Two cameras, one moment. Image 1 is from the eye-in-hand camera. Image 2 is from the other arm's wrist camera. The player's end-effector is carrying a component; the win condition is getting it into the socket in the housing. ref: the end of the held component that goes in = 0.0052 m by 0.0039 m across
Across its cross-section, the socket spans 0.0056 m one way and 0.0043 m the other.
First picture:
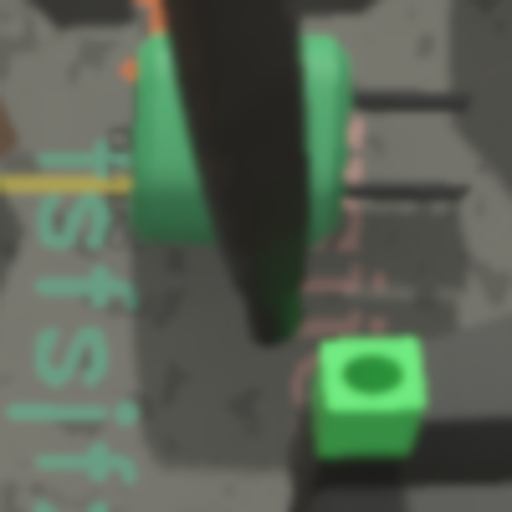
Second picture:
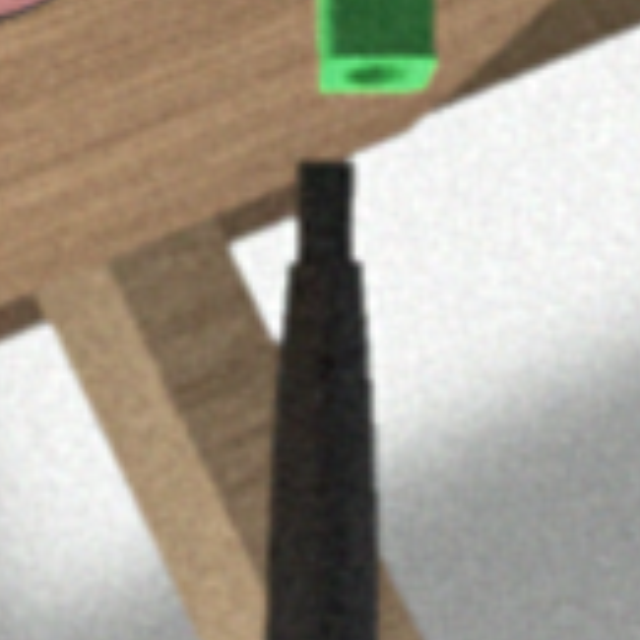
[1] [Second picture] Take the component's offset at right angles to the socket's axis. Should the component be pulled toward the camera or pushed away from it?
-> pulled

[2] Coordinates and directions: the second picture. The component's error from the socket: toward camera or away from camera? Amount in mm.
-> Away from camera, 8.2 mm.

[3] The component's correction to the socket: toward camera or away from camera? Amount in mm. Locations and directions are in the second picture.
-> Toward camera, 8.2 mm.

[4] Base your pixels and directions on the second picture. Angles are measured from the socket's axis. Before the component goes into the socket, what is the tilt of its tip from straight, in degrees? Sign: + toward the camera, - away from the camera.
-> +10°

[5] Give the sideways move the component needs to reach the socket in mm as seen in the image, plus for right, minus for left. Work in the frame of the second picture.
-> +3.4 mm

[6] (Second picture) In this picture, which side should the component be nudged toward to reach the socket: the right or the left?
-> It should be nudged toward the right.
